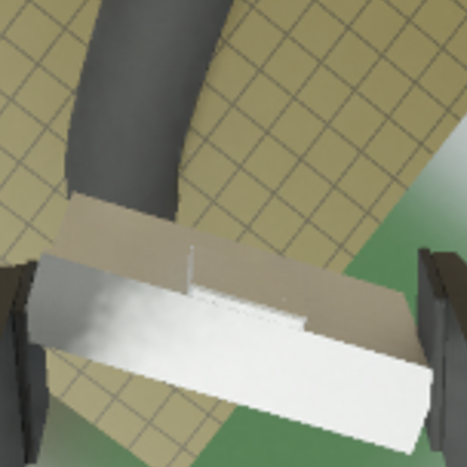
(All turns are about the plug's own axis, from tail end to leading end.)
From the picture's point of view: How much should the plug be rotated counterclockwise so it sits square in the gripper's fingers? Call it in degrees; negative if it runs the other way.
19
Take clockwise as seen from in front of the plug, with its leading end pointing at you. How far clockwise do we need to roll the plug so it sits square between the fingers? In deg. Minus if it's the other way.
19
